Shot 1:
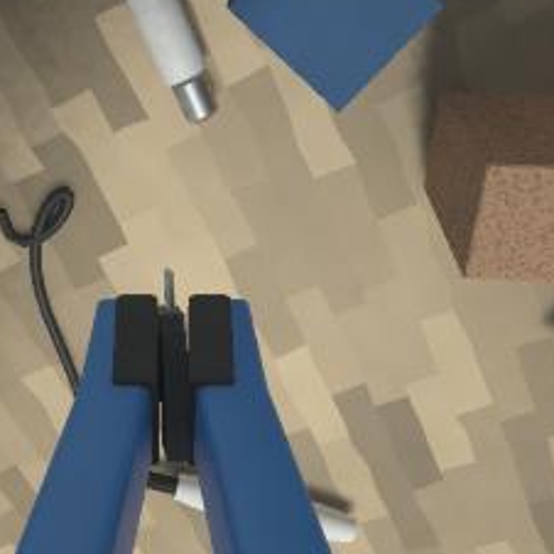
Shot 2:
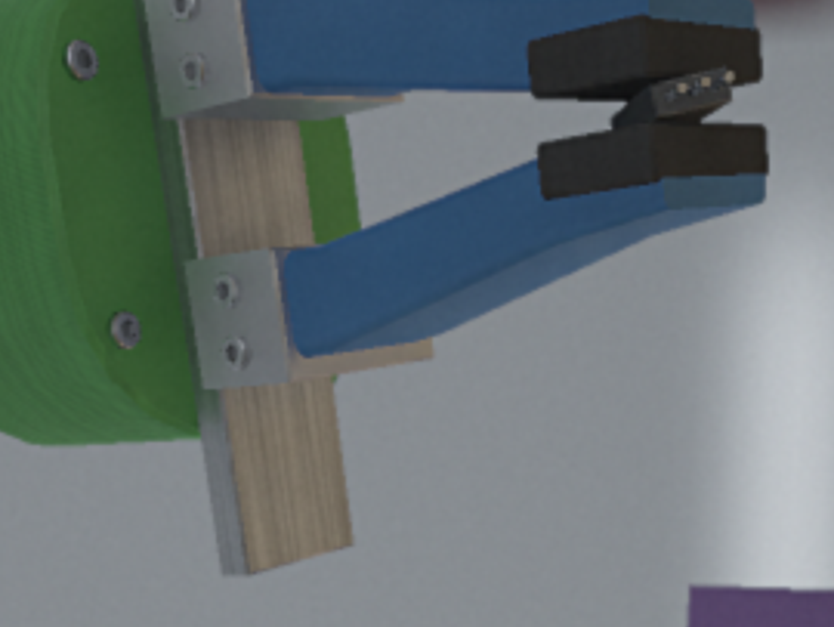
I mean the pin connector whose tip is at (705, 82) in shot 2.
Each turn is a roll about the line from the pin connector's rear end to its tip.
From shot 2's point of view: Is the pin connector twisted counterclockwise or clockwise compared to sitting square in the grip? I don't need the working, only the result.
Counterclockwise
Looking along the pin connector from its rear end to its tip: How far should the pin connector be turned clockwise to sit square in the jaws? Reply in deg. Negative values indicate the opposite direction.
-6
